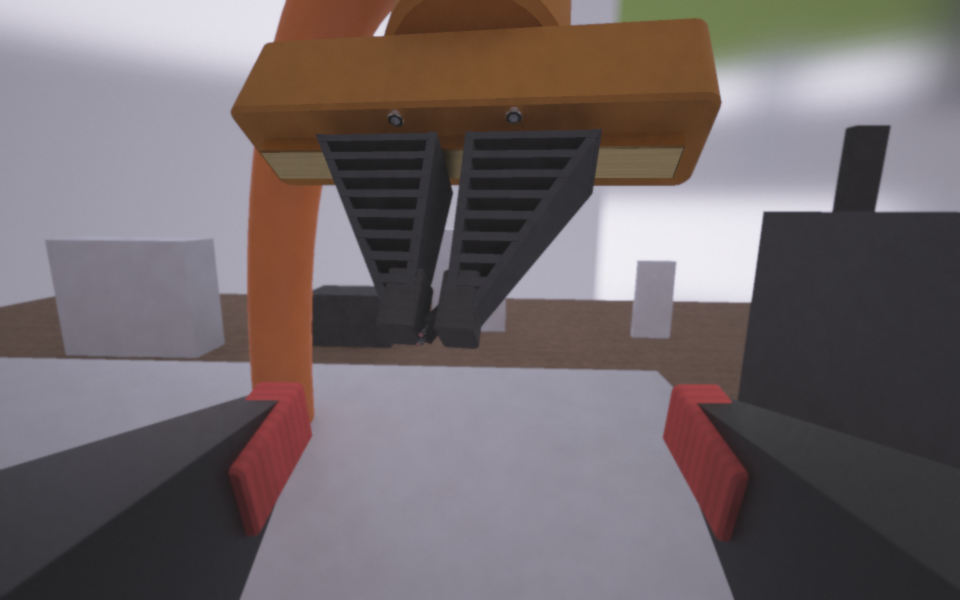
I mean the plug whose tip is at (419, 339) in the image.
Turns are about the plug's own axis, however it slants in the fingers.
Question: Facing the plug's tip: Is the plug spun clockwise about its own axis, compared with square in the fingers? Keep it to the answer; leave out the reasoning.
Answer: Yes

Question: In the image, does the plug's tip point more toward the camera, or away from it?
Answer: Toward

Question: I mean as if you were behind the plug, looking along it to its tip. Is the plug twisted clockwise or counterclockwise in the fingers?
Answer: Counterclockwise
